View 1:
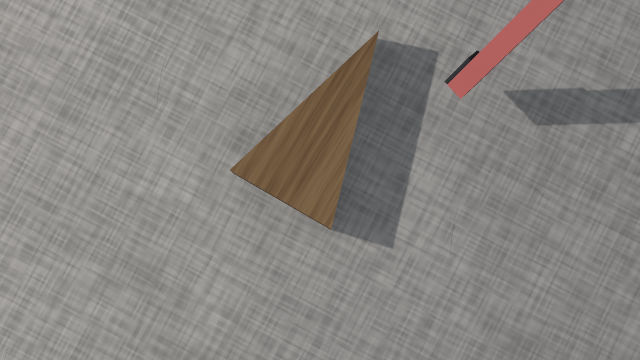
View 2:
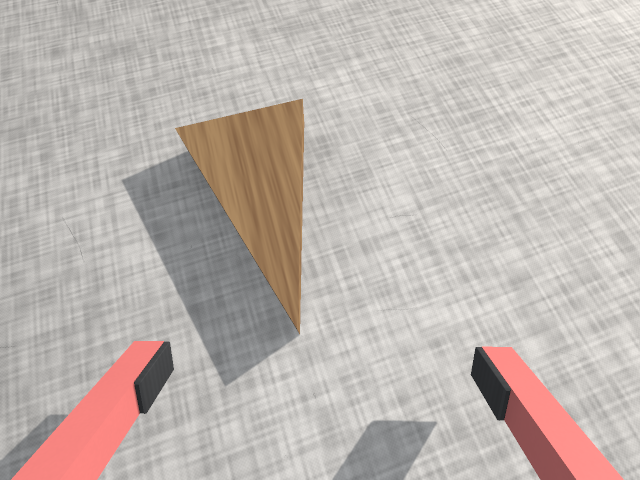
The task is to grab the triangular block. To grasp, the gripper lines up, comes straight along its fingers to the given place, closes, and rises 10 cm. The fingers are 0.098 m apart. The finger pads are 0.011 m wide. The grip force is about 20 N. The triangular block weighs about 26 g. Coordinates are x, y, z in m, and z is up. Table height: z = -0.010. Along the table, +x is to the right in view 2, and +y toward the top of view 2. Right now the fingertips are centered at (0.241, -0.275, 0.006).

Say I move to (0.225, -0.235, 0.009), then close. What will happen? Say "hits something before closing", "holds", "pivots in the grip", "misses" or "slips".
slips

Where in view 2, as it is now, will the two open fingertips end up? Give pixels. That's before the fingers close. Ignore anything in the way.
(144, 240) and (413, 244)

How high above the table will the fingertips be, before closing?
0.019 m
